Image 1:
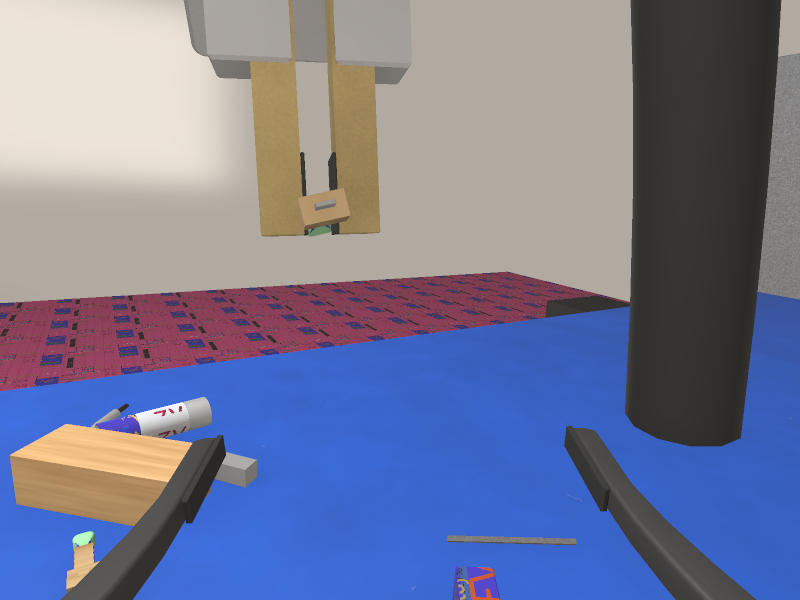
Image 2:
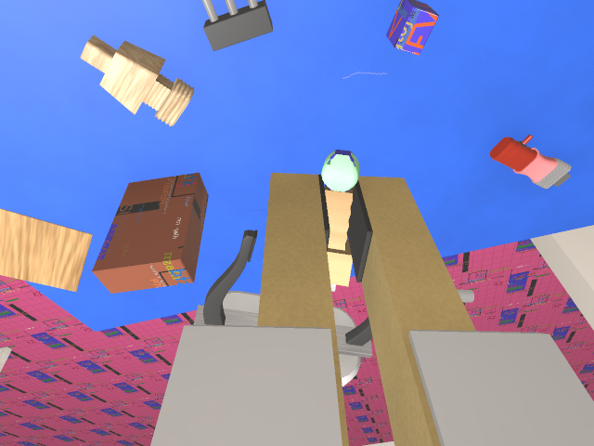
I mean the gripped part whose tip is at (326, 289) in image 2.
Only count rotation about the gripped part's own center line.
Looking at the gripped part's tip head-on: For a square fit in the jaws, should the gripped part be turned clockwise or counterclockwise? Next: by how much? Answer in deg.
clockwise, 11.4 deg
